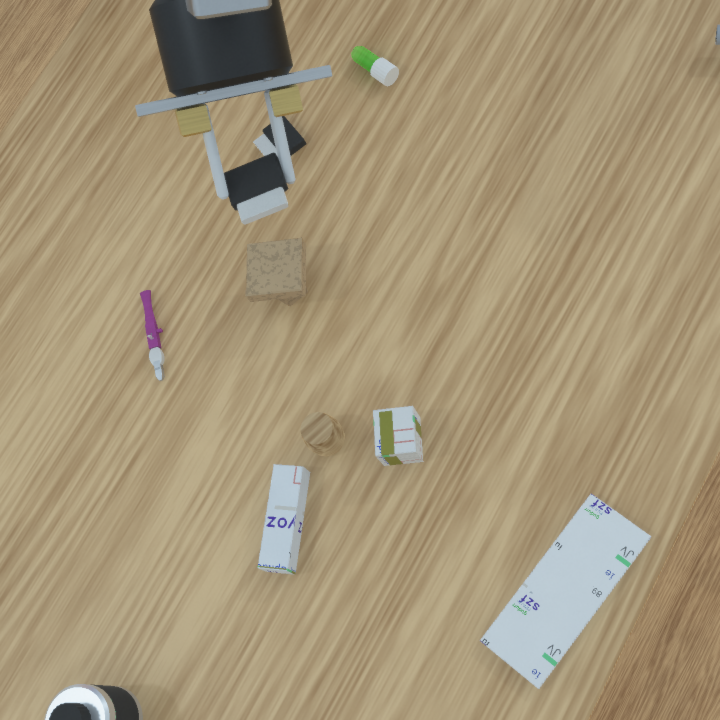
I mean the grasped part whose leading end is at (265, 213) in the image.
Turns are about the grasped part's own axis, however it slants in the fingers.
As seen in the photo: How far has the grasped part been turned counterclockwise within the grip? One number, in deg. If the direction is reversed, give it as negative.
16.5
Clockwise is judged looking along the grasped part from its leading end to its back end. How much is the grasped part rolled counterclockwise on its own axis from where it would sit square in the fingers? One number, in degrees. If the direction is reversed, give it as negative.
16.5
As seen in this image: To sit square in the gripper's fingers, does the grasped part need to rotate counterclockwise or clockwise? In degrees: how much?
Clockwise, 16.5 degrees
